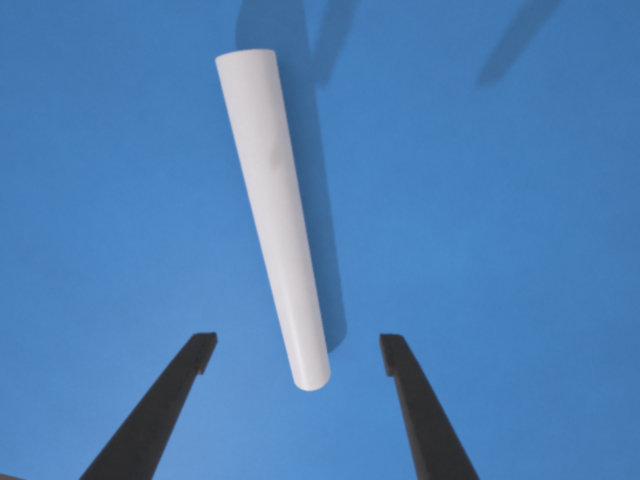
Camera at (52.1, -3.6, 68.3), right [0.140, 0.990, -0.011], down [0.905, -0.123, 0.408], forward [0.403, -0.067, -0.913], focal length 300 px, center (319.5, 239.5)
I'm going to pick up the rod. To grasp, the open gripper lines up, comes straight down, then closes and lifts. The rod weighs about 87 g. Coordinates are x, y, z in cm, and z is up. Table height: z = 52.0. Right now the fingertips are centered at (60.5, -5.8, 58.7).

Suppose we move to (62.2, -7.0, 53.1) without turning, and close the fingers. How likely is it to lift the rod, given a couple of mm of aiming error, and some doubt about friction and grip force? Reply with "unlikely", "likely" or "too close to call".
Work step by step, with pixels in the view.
Open fingertips: (235, 295) and (344, 295)
Their height above the table: 1.1 cm
Way in: clear.
The fingers overlap it by 1.4 cm from their tips.
Width at the pads: 2.6 cm
Once gripped, the pads press on it about 5° from head-on.
Weight: about 87 g
Center of mass: (286, 251), 3.1 cm horizontally from the middle of where it's gripped
The pads can hold that.
Answer: likely

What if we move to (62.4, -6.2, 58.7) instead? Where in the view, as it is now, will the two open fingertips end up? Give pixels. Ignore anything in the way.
(220, 371) and (371, 372)

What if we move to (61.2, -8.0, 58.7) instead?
(173, 354) and (328, 356)

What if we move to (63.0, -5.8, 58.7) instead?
(233, 379) and (382, 380)

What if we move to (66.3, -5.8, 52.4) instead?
(271, 337) and (368, 338)

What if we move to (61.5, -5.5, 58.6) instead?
(231, 351) and (386, 352)
